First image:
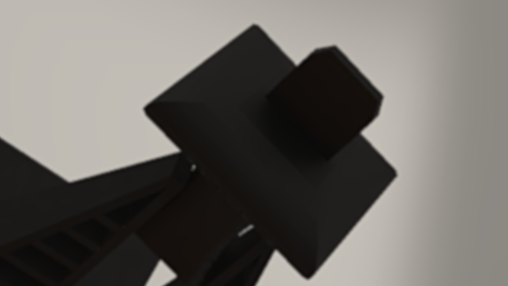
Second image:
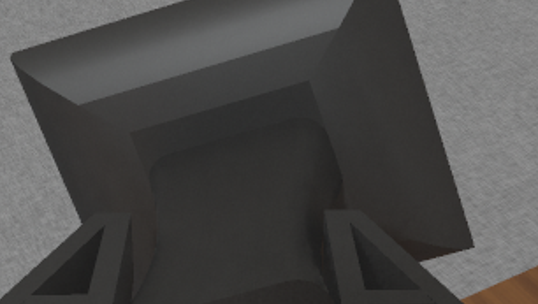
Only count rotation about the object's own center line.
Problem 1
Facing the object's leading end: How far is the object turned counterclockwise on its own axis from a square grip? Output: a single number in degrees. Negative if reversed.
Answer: -19
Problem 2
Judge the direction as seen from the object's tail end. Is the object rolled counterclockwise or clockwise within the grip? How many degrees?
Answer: Counterclockwise, 19°
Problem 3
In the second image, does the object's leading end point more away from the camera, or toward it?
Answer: Away
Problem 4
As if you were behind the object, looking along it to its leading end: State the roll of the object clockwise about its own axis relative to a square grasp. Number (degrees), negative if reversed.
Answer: -19
